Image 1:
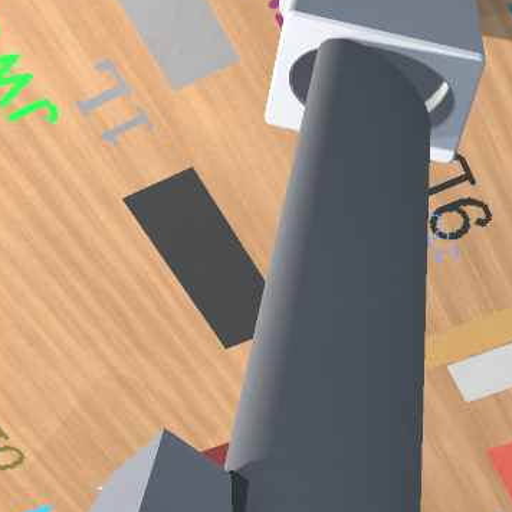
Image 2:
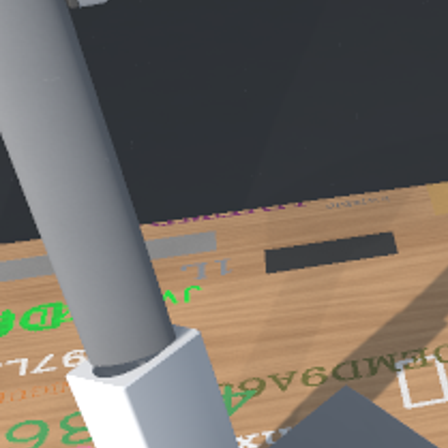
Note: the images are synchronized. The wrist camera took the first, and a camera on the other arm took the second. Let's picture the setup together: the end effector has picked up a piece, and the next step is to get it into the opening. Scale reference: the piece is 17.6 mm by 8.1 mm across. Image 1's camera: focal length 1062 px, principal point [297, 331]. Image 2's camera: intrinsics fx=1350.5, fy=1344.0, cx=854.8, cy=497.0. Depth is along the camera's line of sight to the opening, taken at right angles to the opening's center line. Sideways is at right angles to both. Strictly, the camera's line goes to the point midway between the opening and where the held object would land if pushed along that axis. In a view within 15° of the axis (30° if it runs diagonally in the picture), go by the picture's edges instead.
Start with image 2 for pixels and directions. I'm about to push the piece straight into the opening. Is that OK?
Not yet. Swing the piece's back end 3 degrees away from the viewer, pivoting on its leading end. Roll it 31 degrees anticlockwise, as seen from its back end. Then guide it straight in.
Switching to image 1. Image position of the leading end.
[374, 91]
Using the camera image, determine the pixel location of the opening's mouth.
[372, 91]
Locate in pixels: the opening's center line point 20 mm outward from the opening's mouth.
[367, 170]
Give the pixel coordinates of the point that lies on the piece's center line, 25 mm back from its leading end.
[361, 202]
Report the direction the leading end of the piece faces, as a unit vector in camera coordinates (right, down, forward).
[0.11, -0.62, 0.77]
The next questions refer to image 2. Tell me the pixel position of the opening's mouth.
[134, 351]
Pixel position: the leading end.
[133, 349]
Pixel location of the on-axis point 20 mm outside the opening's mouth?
[102, 269]
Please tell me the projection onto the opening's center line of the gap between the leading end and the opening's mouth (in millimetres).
0.4
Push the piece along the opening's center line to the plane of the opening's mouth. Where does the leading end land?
[134, 350]
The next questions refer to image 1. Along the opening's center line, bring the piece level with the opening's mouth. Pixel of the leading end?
[374, 90]
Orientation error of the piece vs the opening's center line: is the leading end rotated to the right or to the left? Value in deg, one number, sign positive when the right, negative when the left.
2
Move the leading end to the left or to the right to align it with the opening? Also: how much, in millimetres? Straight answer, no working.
0.3 mm left
